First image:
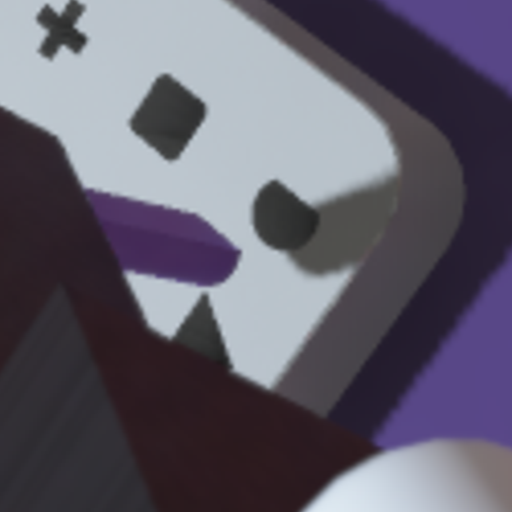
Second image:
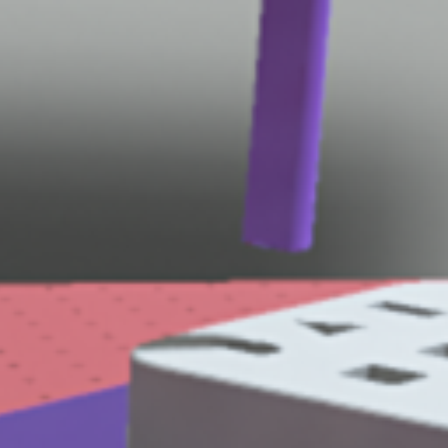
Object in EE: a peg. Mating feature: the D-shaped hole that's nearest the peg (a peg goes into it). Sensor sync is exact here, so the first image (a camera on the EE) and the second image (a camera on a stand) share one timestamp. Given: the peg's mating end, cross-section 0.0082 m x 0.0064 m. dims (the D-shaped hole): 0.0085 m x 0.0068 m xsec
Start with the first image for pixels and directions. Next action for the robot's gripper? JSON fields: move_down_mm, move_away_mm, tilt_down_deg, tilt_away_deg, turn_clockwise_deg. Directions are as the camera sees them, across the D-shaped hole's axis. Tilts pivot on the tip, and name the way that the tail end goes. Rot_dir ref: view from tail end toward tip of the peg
{"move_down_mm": -5.5, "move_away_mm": -2.2, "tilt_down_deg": 1, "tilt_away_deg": -2, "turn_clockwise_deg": 0}

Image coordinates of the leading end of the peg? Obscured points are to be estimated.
(209, 249)

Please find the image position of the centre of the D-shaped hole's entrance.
(285, 214)

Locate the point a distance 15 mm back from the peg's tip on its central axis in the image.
(135, 233)

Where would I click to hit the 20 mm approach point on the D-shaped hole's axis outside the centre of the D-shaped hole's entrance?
(196, 195)

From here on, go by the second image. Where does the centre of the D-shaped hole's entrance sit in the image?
(246, 347)

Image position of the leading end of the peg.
(276, 245)

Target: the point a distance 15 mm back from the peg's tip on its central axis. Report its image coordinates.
(286, 121)

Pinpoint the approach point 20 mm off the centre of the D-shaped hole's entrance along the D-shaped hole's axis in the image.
(255, 180)

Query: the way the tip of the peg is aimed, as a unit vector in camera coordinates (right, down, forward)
[-0.07, 0.97, 0.24]

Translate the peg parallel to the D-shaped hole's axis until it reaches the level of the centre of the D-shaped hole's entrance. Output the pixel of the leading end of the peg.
(271, 339)

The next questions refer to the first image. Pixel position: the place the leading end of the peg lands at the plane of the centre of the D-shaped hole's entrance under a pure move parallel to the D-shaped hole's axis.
(260, 258)

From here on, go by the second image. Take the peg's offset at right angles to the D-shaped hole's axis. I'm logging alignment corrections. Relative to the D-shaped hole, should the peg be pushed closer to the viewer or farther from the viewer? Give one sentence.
It should be pushed closer to the viewer.
